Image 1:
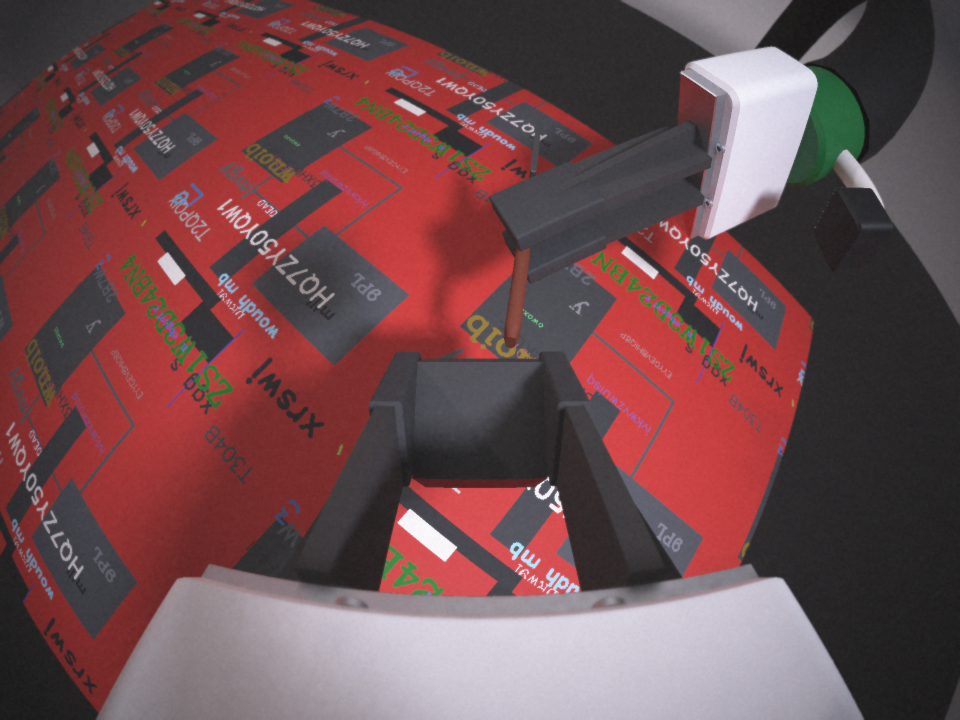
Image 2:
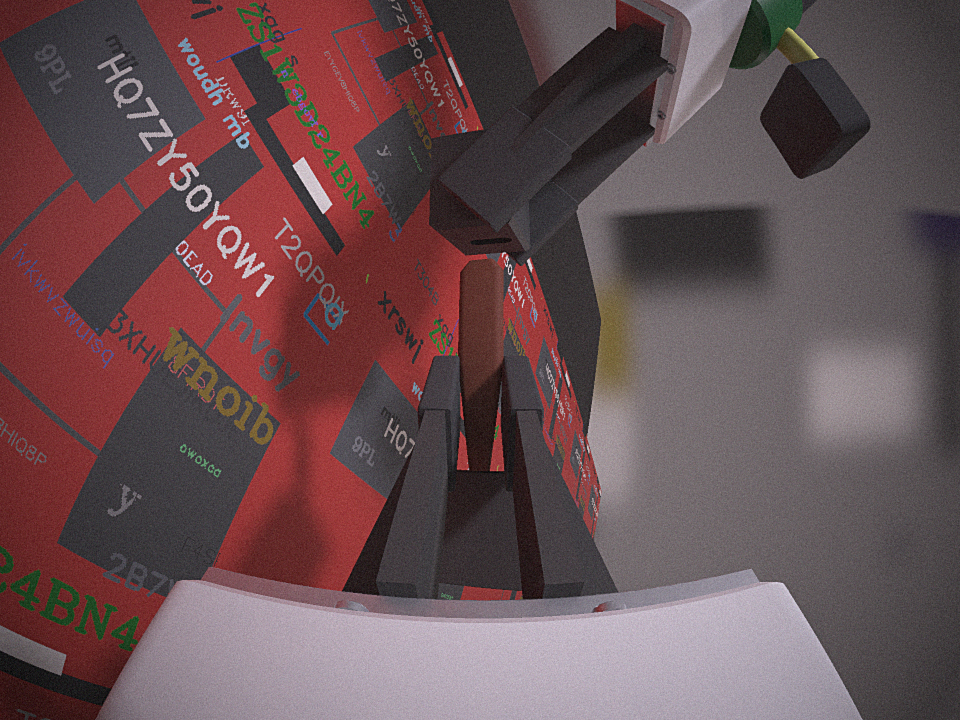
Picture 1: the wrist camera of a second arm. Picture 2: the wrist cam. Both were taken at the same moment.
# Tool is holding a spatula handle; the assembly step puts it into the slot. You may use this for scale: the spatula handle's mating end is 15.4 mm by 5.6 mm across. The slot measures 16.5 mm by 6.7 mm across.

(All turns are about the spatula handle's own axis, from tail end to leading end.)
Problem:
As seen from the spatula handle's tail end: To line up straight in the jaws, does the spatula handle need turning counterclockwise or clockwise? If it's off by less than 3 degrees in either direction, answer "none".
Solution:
clockwise
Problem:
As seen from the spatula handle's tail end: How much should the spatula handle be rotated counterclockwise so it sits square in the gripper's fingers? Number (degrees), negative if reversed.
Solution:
-15
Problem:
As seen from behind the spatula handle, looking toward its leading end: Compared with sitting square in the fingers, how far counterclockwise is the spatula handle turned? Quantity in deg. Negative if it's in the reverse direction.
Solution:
15
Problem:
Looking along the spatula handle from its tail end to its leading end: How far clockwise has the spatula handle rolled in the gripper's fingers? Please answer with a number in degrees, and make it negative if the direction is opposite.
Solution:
-15
